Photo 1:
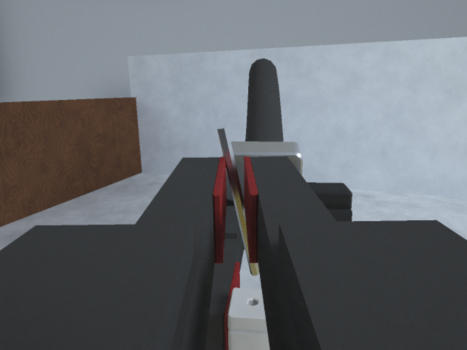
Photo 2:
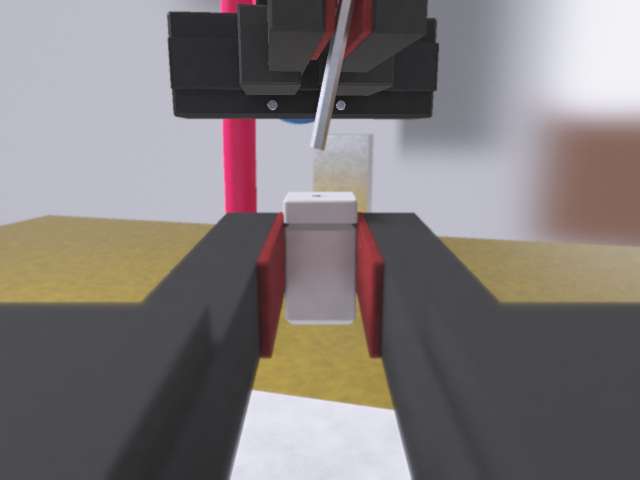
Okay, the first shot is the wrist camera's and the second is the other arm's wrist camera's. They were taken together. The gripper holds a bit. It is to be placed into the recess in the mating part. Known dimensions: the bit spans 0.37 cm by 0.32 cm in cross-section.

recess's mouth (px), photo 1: [252, 301]
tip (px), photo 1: [255, 273]
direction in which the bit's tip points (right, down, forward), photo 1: [0.21, 0.95, 0.23]
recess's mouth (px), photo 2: [320, 195]
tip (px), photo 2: [317, 149]
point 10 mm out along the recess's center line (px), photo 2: [320, 155]
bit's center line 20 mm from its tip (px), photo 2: [333, 65]
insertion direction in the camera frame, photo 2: [0.00, 0.98, 0.21]
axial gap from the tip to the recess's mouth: 11.6 mm
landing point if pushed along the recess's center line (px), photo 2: [317, 196]
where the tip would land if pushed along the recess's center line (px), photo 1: [255, 300]
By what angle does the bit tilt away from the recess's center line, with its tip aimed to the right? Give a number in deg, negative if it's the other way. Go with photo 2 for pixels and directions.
-12
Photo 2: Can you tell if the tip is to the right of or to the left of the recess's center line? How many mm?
0.9 mm left
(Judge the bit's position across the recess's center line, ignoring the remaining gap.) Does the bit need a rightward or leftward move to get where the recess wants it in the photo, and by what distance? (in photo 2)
Rightward, 0.9 mm
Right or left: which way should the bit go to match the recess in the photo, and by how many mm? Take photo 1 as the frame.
Left, 0.9 mm
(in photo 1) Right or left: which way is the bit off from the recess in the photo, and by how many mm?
Right, 0.9 mm
